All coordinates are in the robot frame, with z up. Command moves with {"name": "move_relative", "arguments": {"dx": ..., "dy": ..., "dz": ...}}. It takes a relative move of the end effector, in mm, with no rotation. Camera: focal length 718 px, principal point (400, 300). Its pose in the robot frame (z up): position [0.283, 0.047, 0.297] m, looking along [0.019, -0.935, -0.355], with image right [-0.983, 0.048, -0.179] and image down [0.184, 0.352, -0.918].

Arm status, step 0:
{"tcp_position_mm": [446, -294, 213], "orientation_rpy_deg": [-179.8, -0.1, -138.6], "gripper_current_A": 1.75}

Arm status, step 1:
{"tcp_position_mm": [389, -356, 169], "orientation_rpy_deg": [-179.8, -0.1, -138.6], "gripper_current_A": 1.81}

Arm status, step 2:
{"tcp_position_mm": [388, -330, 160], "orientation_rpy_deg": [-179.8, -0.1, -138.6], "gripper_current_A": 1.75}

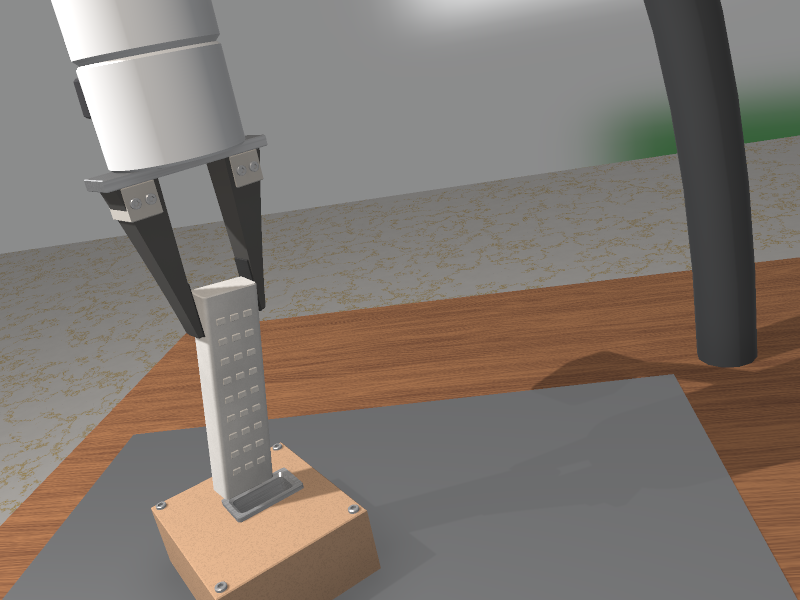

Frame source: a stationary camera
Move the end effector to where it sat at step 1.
{"name": "move_relative", "arguments": {"dx": 1, "dy": -26, "dz": 9}}
